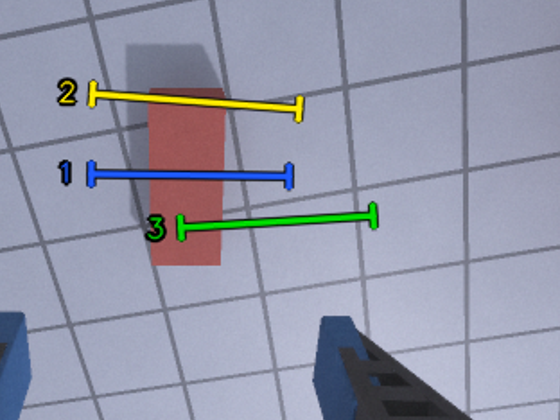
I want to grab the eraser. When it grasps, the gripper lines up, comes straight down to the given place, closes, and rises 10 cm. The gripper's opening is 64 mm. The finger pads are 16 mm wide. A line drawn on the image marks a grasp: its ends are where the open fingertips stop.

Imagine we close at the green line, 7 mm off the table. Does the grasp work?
No
